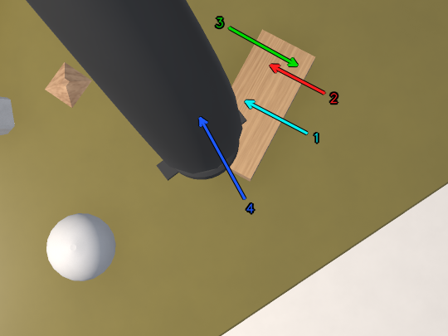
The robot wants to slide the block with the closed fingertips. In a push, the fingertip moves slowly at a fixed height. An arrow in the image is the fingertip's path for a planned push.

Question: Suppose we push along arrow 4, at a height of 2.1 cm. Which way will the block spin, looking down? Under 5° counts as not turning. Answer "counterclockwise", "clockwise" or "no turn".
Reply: clockwise
